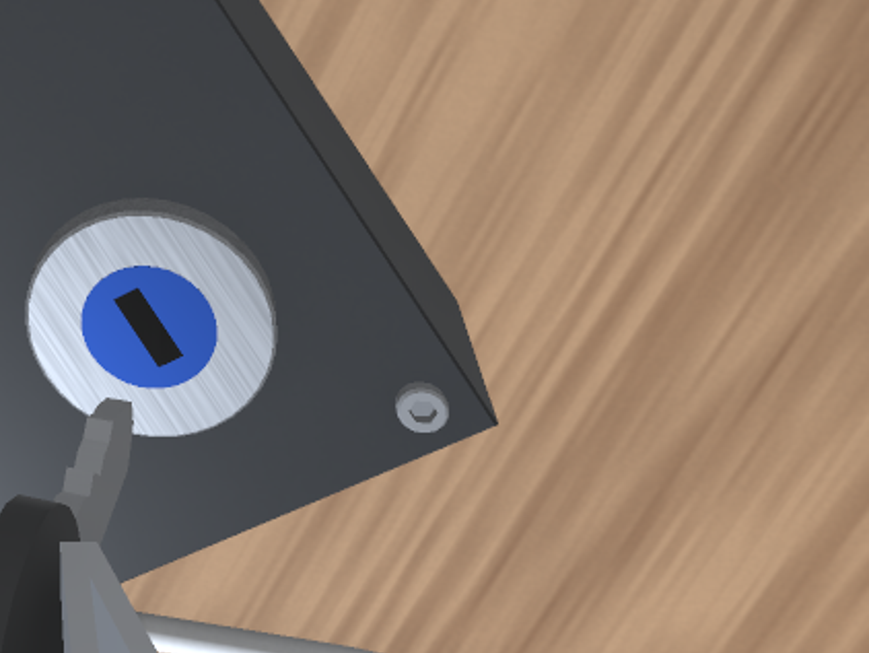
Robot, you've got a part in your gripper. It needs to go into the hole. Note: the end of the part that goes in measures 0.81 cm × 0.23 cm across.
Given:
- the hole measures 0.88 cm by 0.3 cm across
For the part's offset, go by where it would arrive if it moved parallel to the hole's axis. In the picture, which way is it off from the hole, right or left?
left

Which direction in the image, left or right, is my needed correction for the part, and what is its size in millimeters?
Right, 1.9 mm

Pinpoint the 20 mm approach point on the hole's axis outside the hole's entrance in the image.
(139, 433)

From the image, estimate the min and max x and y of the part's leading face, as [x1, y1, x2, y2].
[107, 397, 133, 423]

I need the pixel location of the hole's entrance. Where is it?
(148, 327)

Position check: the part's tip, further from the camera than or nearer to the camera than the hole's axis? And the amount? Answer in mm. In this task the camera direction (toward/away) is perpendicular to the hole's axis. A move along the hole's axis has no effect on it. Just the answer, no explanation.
Nearer, 1.6 mm

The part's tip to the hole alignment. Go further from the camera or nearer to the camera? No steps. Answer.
Further

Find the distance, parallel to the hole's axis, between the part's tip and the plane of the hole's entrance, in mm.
19.4 mm

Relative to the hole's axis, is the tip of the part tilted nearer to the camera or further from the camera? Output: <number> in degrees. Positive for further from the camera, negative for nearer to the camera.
-8

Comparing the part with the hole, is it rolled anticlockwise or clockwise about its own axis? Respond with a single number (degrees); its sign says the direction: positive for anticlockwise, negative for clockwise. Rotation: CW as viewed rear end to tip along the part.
-30

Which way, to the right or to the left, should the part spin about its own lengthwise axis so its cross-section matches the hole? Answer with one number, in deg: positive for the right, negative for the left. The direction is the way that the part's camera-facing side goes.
-30

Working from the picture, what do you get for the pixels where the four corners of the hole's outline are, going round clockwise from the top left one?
(113, 299), (138, 287), (183, 355), (158, 367)

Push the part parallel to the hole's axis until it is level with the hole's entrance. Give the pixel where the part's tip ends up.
(130, 310)

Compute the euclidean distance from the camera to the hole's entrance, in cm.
16.5 cm

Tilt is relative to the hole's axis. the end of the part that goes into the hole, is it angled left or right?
right

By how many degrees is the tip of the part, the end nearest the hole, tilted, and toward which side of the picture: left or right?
10° to the right
